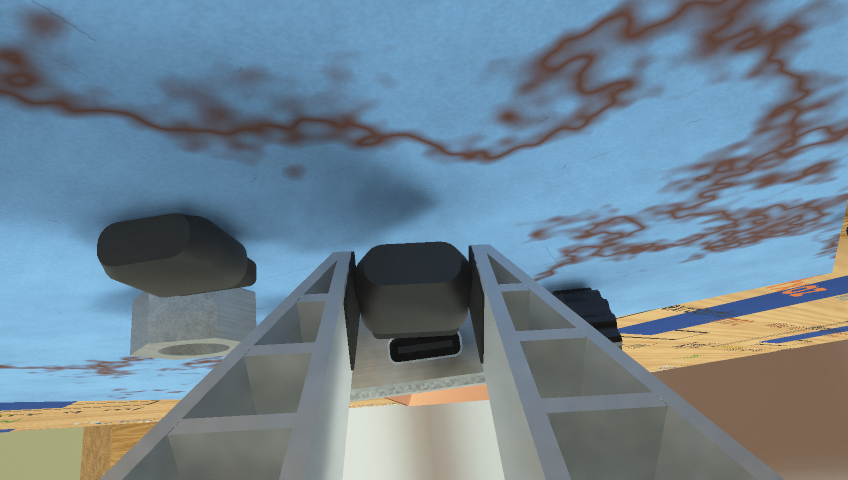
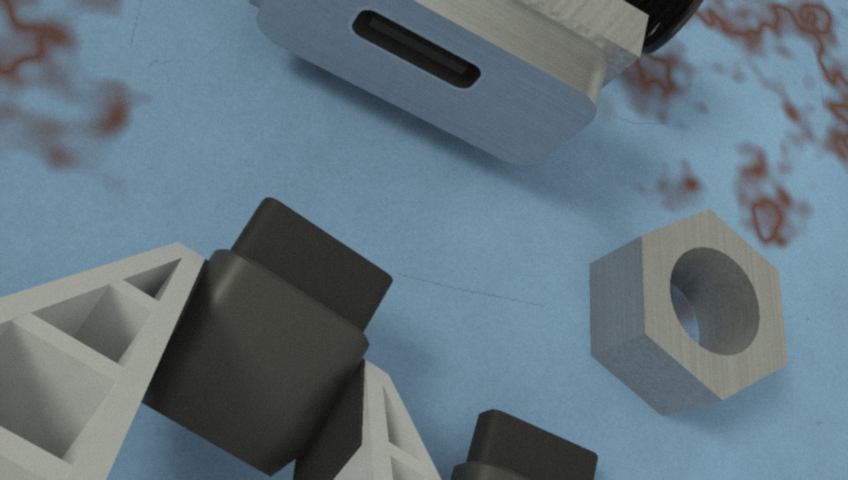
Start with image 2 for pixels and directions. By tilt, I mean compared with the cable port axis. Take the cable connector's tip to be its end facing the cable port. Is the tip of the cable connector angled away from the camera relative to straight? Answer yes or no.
no
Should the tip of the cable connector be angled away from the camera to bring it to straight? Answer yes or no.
yes
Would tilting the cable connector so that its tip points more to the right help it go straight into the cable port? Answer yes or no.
no
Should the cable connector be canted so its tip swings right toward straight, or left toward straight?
Left
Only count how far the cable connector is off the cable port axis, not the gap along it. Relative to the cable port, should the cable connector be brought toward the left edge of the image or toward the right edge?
It should be brought toward the right edge.
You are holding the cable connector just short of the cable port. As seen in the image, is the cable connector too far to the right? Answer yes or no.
No
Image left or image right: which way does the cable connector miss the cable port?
Image left
